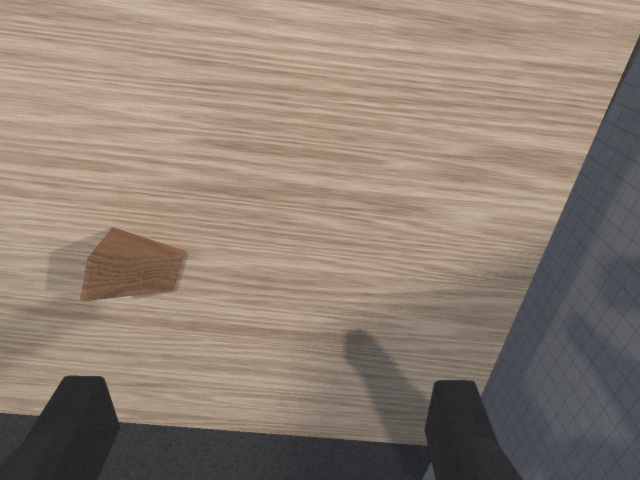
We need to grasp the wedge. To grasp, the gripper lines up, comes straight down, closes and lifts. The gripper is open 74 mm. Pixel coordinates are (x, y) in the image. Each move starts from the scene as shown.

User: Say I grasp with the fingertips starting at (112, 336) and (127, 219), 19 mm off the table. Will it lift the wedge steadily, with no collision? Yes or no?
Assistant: Yes

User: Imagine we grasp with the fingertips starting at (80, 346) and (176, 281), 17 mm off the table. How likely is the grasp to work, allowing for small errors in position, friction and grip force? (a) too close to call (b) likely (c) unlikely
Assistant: c

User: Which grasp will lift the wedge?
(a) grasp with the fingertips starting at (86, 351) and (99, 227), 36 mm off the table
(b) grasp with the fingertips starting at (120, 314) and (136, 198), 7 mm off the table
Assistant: (b)

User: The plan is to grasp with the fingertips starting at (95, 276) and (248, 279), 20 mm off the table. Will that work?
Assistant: No

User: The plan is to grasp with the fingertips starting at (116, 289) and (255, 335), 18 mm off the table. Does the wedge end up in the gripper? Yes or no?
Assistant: No
